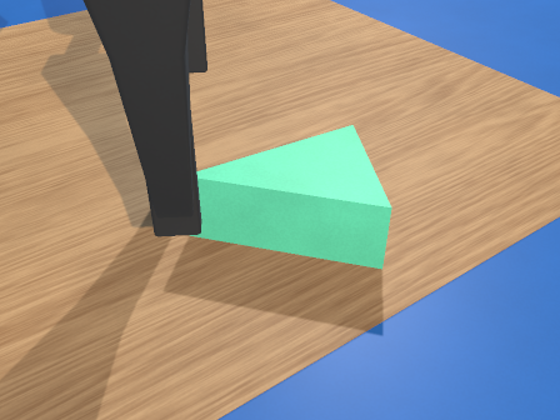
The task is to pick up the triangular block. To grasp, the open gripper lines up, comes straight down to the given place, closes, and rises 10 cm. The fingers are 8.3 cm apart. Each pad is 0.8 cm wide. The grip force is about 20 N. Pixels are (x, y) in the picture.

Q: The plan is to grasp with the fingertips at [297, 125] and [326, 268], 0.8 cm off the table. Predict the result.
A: It's held firmly, and lifts cleanly.
